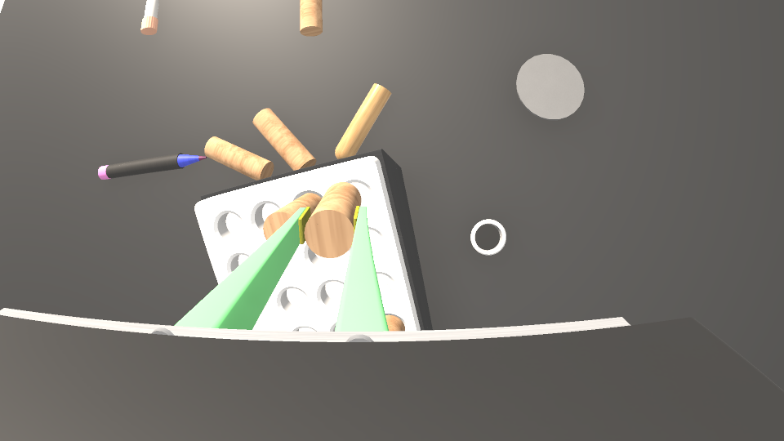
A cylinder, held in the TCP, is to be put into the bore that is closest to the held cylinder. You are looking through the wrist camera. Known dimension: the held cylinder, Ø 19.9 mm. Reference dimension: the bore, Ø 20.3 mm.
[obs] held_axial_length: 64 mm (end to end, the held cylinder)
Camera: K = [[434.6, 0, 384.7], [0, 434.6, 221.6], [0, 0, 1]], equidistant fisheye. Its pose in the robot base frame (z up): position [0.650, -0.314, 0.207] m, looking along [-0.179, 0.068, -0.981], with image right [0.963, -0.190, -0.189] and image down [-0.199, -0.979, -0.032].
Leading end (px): (342, 200)
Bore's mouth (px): (355, 199)
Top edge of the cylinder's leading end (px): (342, 182)
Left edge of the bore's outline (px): (338, 199)
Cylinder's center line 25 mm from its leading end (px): (338, 211)
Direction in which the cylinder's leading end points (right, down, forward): [-0.01, -0.26, 0.97]
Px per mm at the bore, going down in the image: 1.6
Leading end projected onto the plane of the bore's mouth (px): (352, 191)
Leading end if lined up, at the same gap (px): (345, 209)
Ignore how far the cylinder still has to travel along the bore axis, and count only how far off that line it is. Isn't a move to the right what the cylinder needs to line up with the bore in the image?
Yes
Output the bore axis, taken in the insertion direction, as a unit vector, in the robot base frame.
[0.00, 0.28, -0.96]
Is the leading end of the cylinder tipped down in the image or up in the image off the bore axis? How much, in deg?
Up, 1°
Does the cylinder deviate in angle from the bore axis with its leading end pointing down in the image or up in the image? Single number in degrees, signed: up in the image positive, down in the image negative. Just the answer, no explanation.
1
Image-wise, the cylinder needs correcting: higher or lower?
Lower
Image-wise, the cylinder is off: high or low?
High
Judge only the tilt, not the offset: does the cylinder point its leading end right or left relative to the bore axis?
Left
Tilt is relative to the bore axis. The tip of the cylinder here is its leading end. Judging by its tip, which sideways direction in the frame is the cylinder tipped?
Left
